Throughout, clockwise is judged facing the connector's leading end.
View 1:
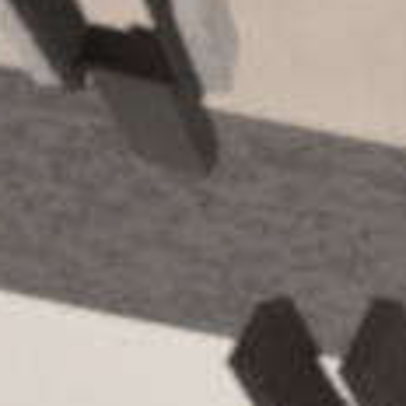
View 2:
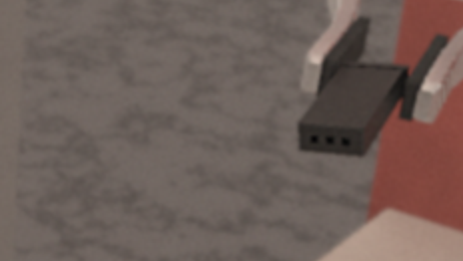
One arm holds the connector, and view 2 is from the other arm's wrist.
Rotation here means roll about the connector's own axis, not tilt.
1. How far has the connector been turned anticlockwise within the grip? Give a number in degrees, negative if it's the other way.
11
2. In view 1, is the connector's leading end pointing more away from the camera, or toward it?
away
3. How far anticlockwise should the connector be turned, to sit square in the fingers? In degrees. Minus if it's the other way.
-11
